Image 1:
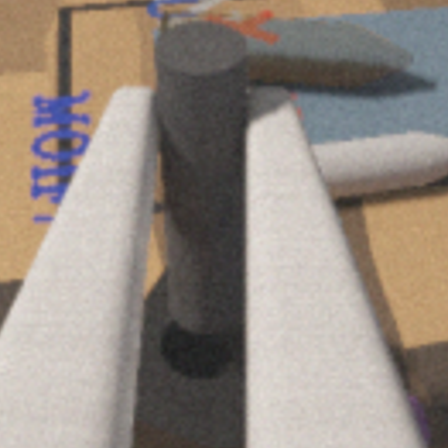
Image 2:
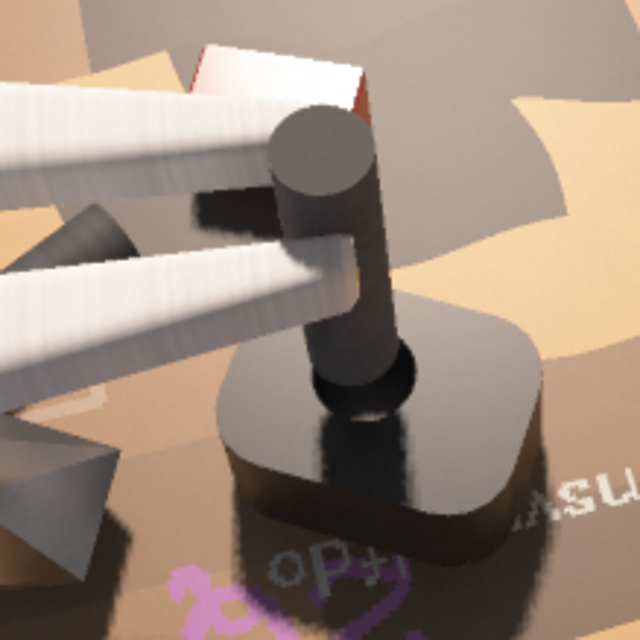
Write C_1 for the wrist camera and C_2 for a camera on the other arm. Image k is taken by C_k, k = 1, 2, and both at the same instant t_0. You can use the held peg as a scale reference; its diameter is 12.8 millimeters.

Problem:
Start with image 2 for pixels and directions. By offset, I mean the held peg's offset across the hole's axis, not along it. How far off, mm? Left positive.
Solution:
0.9 mm
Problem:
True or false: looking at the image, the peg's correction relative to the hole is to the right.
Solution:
True
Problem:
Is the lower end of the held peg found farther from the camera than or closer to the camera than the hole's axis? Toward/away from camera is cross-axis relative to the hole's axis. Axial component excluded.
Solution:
closer
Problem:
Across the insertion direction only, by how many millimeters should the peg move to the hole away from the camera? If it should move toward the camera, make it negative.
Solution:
+0.9 mm
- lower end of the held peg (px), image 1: (208, 304)
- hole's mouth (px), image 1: (204, 344)
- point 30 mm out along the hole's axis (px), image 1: (199, 218)
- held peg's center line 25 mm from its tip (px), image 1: (204, 191)
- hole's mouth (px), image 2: (364, 373)
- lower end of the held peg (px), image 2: (352, 345)
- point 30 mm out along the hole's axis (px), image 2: (347, 273)
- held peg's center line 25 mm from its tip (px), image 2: (338, 257)
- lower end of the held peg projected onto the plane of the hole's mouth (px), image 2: (358, 380)
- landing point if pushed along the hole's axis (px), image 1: (209, 348)
